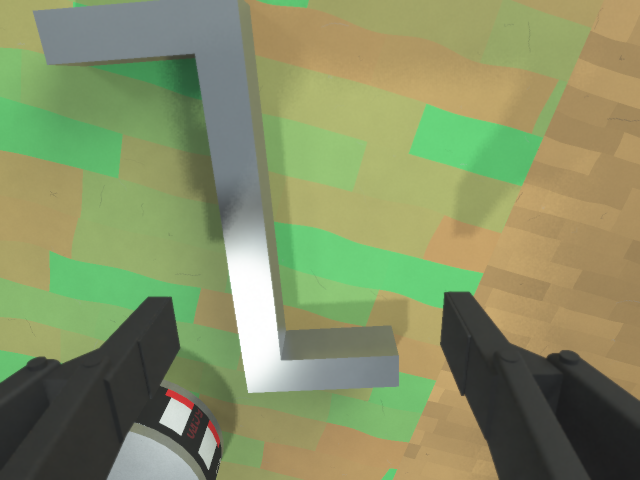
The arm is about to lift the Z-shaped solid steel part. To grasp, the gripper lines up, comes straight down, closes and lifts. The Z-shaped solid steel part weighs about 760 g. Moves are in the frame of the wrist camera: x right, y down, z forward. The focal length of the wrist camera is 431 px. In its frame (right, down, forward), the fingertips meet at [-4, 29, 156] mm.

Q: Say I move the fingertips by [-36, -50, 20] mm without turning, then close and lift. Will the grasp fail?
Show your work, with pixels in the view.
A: Open fingertips: [105, 190] and [339, 185]
Their height above the table: 7 mm
Way in: clear.
The fingers overlap it by 17 mm from their tips.
Width at the pads: 17 mm
Once gripped, the pads press on it head-on.
Weight: about 760 g
Center of mass: [248, 217], 11 mm horizontally from the middle of where it's gripped
The pads can hold that.
Answer: No.
